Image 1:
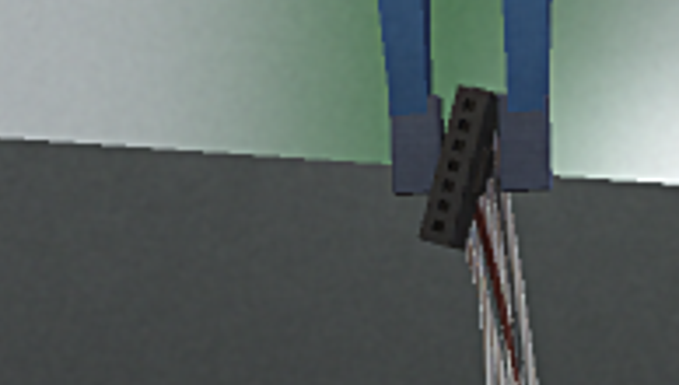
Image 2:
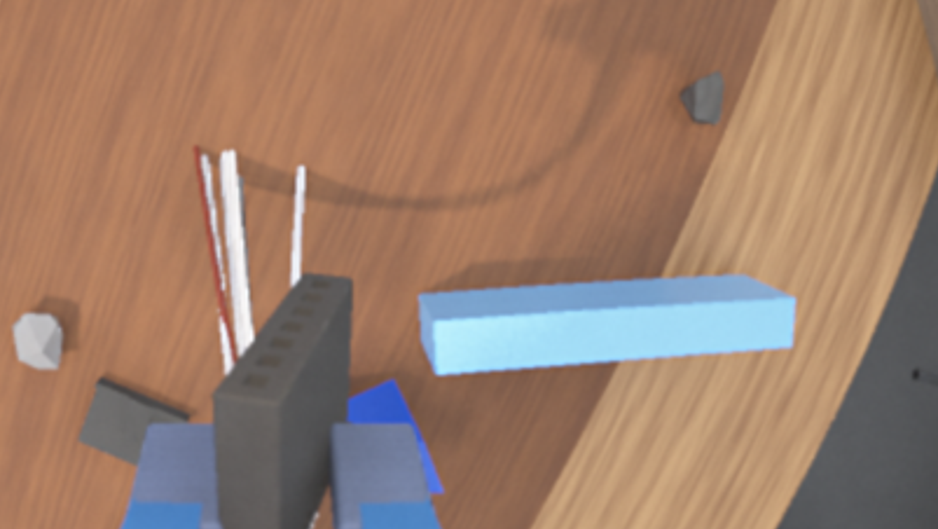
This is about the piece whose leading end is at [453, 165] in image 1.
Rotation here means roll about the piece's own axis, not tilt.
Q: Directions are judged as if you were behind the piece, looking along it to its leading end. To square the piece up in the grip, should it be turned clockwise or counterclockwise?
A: Clockwise
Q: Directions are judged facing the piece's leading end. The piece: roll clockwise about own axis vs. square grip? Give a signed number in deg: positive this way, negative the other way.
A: +17
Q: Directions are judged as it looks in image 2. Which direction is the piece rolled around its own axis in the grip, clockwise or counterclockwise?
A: Clockwise
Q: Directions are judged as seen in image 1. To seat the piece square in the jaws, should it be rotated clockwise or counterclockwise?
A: Counterclockwise
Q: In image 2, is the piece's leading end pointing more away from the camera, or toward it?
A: Toward
